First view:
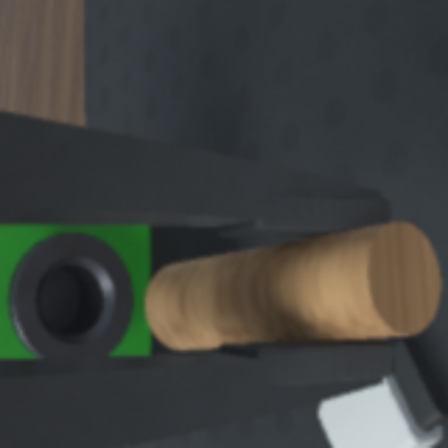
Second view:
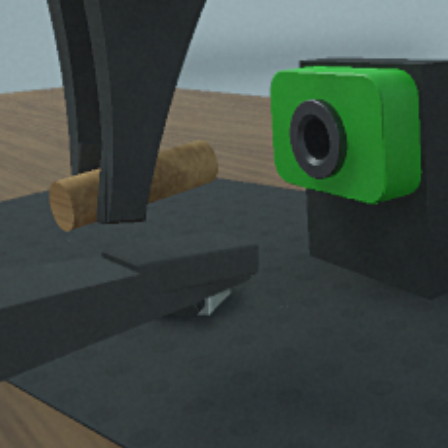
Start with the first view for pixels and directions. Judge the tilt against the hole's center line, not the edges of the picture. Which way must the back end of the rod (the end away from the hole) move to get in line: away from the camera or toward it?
Toward it
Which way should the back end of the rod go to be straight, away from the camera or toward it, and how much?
Toward the camera, 4 degrees.
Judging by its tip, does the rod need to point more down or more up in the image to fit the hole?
up
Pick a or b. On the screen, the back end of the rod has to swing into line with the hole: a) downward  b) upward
a
